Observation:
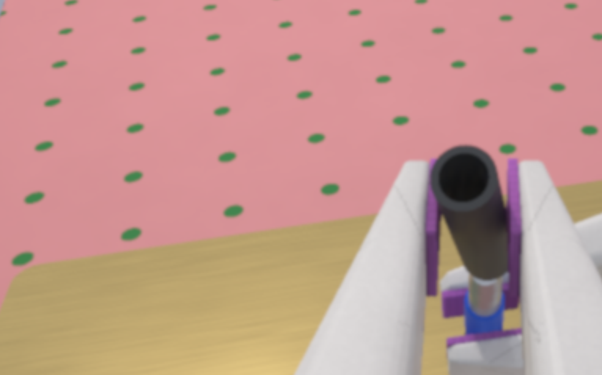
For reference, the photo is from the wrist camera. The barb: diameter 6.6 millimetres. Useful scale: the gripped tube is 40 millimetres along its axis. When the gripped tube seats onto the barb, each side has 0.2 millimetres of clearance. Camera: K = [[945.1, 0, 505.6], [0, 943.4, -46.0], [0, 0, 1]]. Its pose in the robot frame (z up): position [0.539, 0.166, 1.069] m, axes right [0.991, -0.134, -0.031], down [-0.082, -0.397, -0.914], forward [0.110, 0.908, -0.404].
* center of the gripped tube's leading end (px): (488, 253)
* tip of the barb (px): (485, 272)
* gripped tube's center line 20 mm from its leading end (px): (477, 219)
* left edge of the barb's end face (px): (471, 271)
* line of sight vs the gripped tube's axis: 15 degrees
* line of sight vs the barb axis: 22 degrees
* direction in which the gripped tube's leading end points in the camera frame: [0.07, 0.53, 0.85]
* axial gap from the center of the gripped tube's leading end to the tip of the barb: 17.0 mm
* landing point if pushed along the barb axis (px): (486, 291)
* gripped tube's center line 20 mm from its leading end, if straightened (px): (490, 200)
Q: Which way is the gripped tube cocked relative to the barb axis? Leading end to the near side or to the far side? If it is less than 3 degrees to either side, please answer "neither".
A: far side
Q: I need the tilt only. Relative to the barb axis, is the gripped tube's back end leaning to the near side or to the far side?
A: near side
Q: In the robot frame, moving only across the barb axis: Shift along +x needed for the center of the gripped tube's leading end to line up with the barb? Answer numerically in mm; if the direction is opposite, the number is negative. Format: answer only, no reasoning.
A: 0.2
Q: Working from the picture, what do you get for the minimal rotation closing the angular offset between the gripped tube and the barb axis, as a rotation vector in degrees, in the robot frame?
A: [-8, 6, 3]
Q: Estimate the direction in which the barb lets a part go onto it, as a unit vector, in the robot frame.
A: [0.00, 0.43, -0.90]
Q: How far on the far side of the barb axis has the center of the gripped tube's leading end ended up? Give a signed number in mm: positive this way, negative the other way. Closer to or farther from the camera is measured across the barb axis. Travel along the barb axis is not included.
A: -3.7
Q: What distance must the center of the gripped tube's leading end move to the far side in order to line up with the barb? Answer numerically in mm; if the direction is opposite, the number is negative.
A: 3.7
